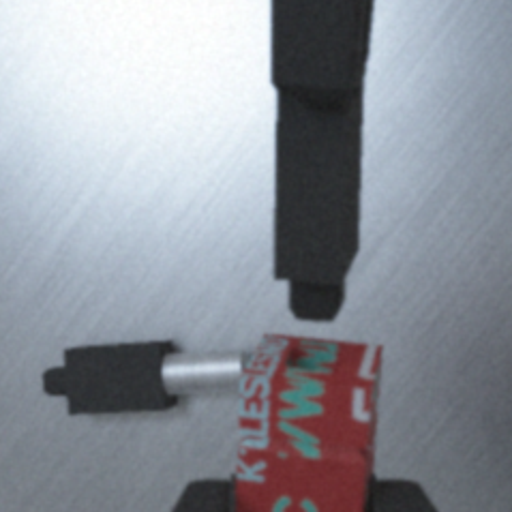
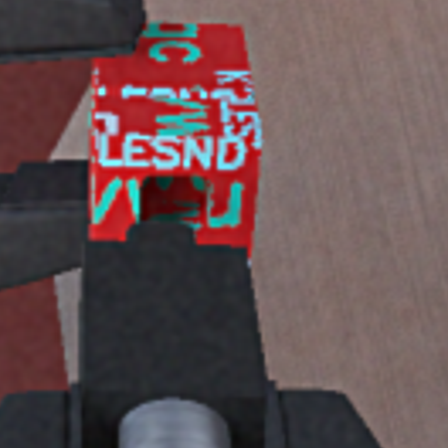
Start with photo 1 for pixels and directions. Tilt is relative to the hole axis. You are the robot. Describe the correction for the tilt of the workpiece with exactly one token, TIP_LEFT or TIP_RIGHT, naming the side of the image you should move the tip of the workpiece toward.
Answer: TIP_LEFT
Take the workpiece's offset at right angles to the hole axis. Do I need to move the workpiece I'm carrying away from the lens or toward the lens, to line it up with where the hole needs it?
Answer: I need to move it away from the lens.
